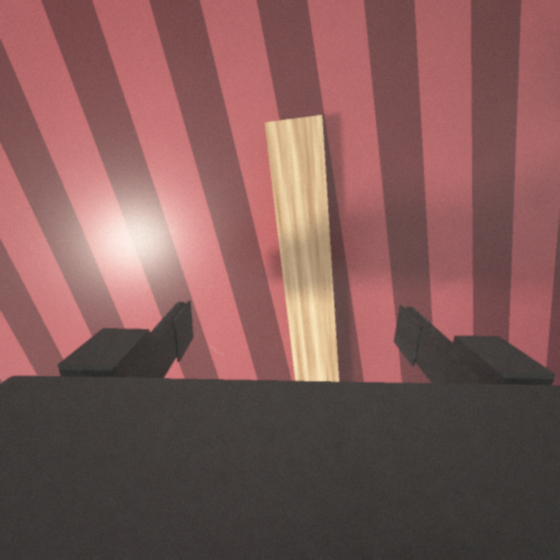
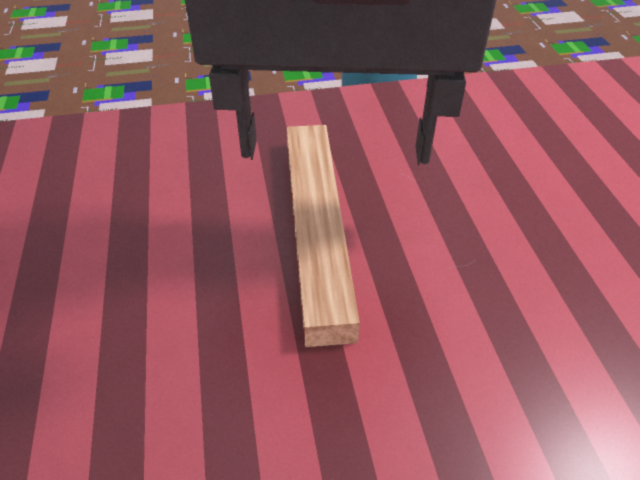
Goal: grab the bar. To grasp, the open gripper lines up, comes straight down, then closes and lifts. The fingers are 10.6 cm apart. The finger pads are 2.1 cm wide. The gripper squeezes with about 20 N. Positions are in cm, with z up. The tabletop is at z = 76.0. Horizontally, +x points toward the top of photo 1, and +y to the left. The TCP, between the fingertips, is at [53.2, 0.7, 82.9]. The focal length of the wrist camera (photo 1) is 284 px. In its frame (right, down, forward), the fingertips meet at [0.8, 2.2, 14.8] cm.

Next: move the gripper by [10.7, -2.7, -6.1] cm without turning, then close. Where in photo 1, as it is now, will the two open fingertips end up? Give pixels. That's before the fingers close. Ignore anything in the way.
[249, 115] and [423, 120]

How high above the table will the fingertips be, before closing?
0.8 cm

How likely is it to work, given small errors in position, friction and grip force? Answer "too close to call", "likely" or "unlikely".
likely

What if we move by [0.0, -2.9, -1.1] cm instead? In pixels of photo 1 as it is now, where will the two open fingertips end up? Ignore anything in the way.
[249, 310] and [440, 314]
